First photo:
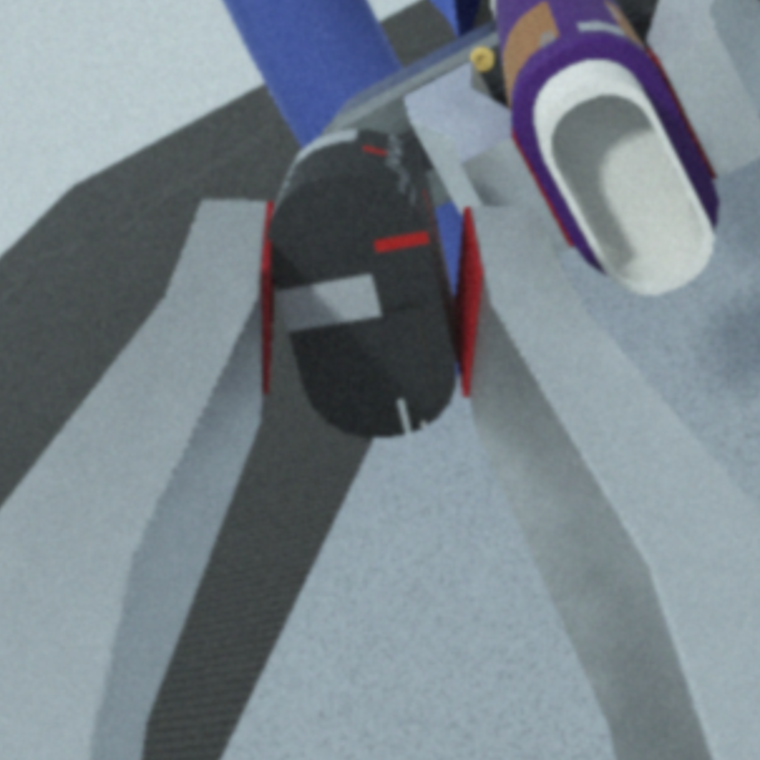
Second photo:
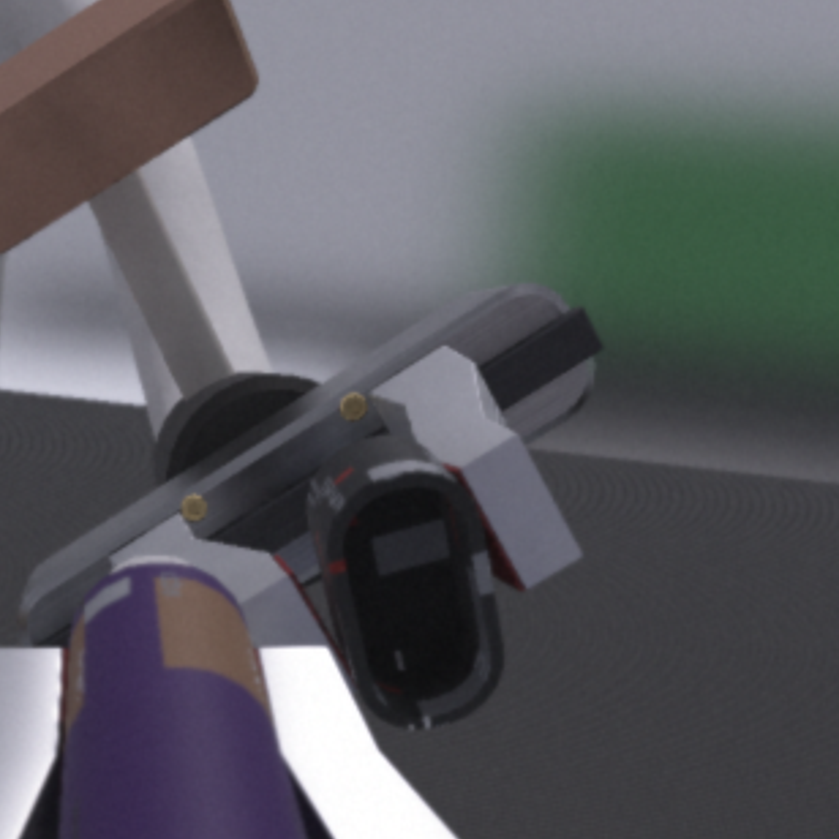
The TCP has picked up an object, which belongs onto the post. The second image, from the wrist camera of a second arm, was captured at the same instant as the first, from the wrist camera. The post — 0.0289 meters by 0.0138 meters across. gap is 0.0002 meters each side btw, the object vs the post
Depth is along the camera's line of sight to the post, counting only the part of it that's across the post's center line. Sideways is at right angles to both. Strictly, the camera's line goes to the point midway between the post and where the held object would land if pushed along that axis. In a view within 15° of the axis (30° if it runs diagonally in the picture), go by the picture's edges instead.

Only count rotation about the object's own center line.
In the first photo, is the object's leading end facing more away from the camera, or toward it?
away
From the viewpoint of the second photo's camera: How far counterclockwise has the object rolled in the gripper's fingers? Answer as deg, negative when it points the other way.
-15
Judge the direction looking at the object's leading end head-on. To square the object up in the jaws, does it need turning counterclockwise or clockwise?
counterclockwise
